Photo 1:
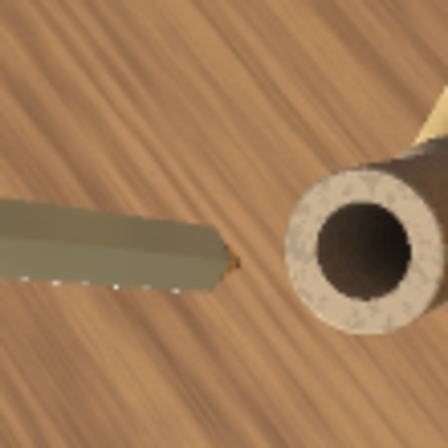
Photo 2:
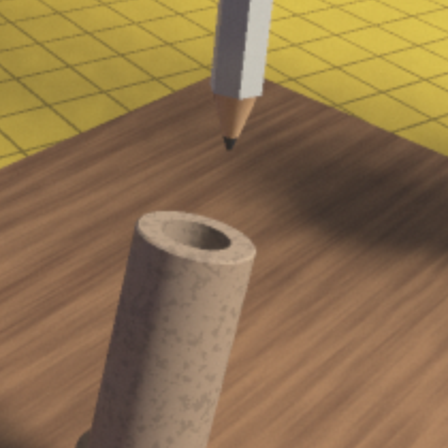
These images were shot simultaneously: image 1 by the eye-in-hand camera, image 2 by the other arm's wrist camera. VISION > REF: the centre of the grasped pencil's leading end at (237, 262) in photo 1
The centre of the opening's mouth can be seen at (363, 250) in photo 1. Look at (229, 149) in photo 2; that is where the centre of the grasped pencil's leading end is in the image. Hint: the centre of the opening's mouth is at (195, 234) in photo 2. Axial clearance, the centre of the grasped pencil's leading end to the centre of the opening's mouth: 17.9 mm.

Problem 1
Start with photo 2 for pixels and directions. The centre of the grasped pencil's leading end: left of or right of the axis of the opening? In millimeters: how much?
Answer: right, 2.0 mm
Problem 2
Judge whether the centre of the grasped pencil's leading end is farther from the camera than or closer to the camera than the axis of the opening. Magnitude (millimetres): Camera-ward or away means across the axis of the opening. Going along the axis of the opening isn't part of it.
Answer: closer, 9.1 mm
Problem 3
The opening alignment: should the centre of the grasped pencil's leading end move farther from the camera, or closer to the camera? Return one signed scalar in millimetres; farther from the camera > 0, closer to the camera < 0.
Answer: 9.1
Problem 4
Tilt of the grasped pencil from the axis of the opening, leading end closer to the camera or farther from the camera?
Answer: farther
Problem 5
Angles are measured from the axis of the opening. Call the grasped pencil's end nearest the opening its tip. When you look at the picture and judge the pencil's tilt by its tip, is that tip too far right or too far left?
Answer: The tip is too far right.
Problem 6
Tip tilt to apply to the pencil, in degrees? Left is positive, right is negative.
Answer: +6.7°
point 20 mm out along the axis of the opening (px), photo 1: (310, 268)
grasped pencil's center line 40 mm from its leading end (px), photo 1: (46, 243)
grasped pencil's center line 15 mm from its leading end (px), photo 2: (239, 55)
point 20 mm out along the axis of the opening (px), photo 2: (223, 119)
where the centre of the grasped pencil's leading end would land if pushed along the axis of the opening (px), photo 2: (203, 257)
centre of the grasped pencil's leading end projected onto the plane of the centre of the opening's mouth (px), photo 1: (289, 247)
